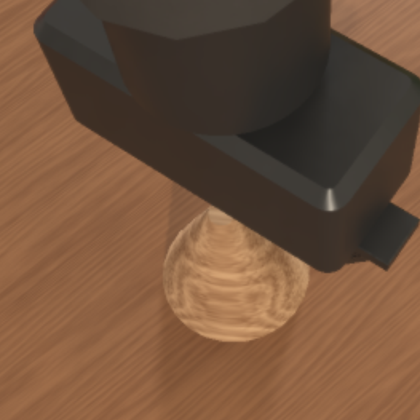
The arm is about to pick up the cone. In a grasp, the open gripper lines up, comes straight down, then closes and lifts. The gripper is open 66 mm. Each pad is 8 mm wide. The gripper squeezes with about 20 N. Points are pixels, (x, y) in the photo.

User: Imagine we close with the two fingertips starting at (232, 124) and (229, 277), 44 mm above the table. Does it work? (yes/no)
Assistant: yes
